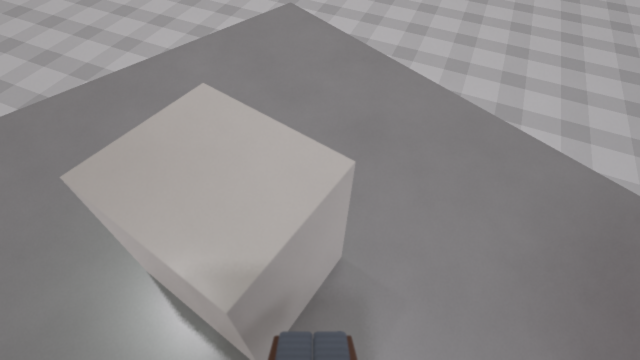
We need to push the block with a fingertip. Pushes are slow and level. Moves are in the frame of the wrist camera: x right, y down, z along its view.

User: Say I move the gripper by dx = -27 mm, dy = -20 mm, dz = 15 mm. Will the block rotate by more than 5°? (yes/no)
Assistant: yes
